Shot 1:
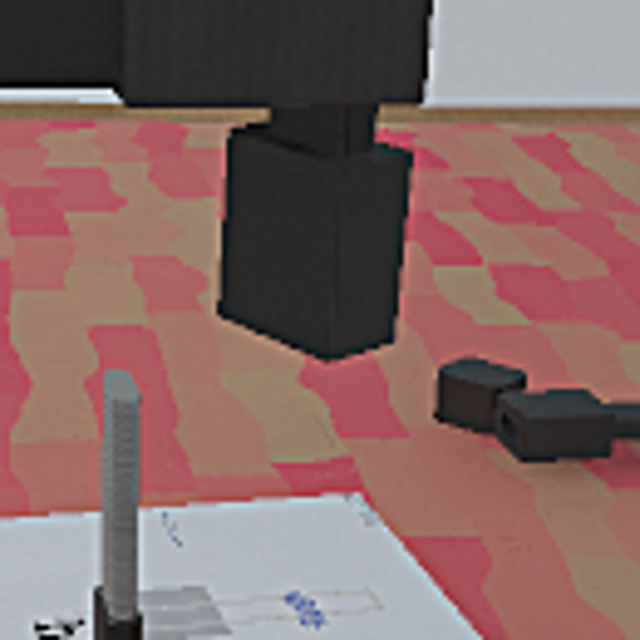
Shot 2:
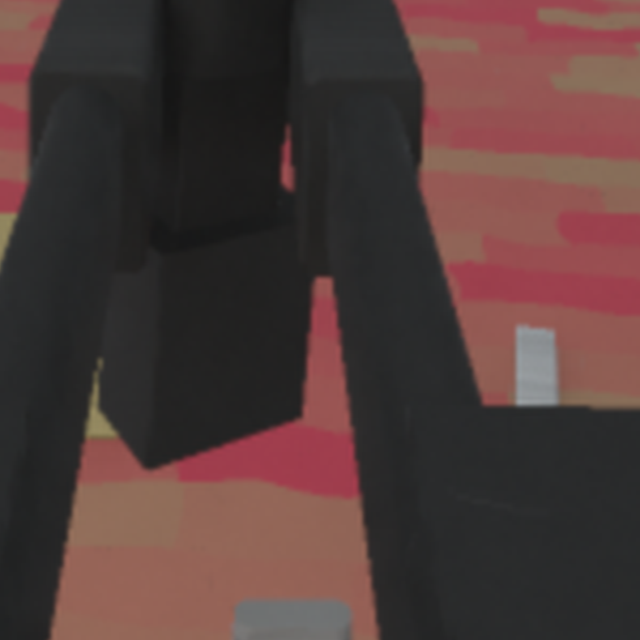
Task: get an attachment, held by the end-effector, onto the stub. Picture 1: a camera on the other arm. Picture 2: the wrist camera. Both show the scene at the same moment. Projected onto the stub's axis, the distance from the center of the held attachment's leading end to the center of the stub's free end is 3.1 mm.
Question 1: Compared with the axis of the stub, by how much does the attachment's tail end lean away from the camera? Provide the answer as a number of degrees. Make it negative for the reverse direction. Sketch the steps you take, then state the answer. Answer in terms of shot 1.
If it were straight, the attachment would be seen about 72° from end-on
It's seen about 69° from end-on
Its tail end leans 72 - 69 = 3° towards the camera, so its lower end points away from the camera
Final answer: -3
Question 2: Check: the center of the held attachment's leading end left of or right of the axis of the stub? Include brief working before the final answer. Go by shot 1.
Lower end at (305, 329), stub at (122, 385)
Gap along the axis ≈ 3.1 mm
Pushed straight on, it lands at (303, 353)
Its miss has a component of 180.1 px right
Scale that way ≈ 8.15 px/mm
Offset = 180.1 / 8.15 = 22.1 mm
Final answer: Right
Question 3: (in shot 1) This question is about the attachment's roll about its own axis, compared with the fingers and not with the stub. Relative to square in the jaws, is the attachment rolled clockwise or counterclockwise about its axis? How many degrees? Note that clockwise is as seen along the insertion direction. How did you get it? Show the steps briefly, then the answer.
Across its lower end, its midline runs from (249, 306) to (363, 354)
Square in the fingers, that would run from (286, 301) to (324, 359)
So it's rolled about 32° counterclockwise
Final answer: Counterclockwise, 32°
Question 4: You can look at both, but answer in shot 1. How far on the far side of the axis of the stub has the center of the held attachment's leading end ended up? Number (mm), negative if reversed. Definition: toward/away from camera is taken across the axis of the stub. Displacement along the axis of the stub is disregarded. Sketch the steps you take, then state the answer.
Shot 1: lower end at (305, 329), stub at (122, 385)
Shot 2: lower end at (200, 413), stub at (293, 613)
Let g be the gap along the axis, d the offset away from shot 1's camera, and s the offset to the right in shot 1
s ≈ 22.1 mm
In shot 1 it looks 7.4 mm out along the axis: 0.94 g + 0.34 d - 0.02 s = 7.4
In shot 2 it looks -11.1 mm across the axis (right is positive): -0.99 d + 0.14 s = -11.1
Solving: g = 3.2 mm, d = 14.3 mm
Final answer: 14.3
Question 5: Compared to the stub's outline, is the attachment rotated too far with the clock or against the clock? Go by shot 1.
against
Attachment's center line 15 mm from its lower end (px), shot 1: (314, 215)
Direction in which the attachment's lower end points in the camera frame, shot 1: [-0.05, 0.91, 0.41]
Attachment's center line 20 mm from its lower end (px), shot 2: (212, 247)
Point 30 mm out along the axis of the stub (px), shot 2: (302, 320)
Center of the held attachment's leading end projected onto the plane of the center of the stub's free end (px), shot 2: (199, 437)
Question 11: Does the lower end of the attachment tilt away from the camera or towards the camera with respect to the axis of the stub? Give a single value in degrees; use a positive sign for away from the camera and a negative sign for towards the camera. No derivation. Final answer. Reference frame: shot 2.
-1
